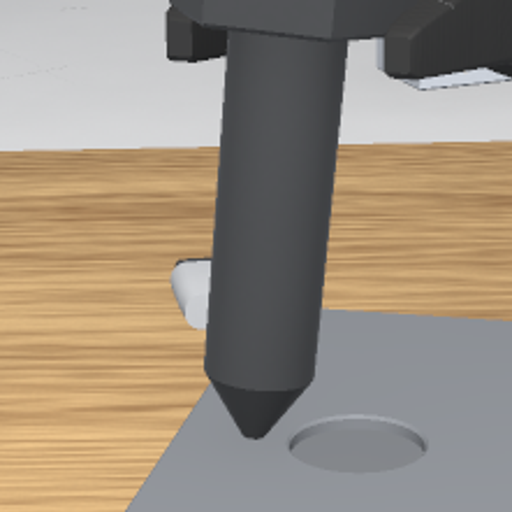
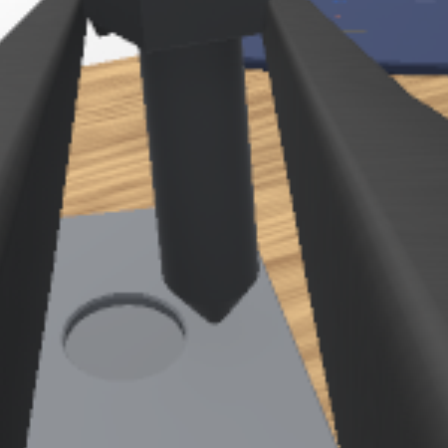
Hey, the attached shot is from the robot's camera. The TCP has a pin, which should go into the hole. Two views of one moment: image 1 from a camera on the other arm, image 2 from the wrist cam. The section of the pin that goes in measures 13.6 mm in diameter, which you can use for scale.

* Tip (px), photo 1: [253, 435]
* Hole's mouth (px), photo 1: [357, 442]
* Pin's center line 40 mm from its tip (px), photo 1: [282, 104]
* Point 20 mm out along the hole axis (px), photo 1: [359, 285]
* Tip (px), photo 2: [214, 316]
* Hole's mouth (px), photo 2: [124, 333]
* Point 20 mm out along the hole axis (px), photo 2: [120, 201]
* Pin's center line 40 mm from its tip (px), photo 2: [191, 62]
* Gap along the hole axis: 0 mm
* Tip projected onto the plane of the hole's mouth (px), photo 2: [214, 318]
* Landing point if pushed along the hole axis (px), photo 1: [253, 437]
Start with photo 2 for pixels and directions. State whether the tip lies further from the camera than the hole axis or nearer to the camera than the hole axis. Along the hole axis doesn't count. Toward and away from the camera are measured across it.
Further
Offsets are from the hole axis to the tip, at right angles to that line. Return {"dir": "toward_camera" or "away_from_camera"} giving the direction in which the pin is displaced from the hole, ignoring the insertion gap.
{"dir": "away_from_camera"}
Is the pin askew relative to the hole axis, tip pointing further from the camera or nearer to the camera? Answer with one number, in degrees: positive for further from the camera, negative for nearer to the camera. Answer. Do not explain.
5
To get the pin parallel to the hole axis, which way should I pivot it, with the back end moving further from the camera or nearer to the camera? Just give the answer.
Further
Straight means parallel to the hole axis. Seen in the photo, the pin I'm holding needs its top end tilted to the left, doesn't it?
No
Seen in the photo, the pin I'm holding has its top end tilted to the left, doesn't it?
Yes
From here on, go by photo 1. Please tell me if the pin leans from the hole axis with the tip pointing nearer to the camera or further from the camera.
Nearer
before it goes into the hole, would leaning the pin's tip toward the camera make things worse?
yes
